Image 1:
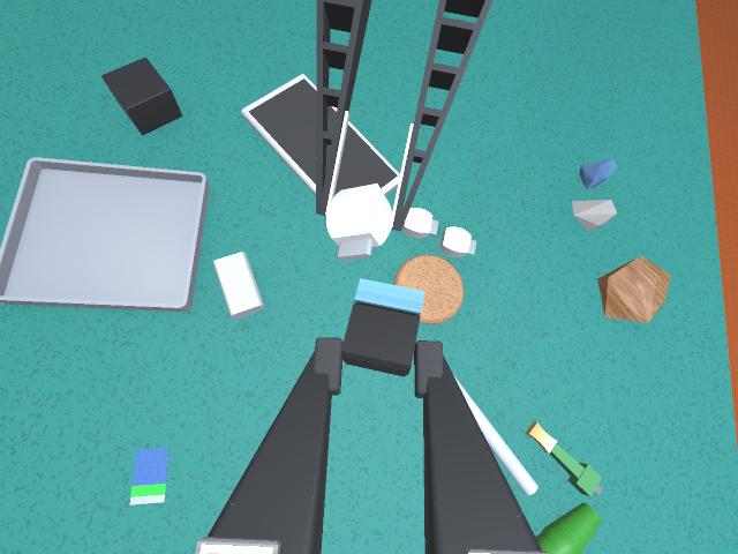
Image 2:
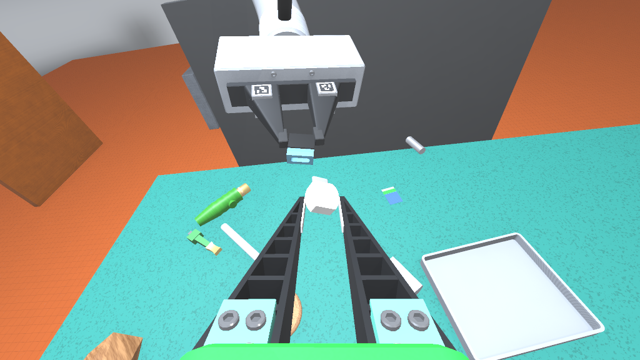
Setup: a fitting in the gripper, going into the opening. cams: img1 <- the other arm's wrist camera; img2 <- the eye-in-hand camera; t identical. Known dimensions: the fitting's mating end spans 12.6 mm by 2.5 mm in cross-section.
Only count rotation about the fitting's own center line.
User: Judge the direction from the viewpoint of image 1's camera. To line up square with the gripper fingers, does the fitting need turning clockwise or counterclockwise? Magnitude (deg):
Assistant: Clockwise, 27°

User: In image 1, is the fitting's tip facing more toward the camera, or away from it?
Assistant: Toward

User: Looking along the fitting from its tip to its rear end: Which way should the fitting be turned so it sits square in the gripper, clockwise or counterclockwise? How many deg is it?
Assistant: Clockwise, 27°

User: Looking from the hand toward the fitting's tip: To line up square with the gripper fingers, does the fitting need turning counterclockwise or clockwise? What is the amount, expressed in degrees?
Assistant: Counterclockwise, 27°

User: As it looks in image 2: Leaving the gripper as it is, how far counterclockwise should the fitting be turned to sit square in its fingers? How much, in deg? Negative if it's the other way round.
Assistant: 27
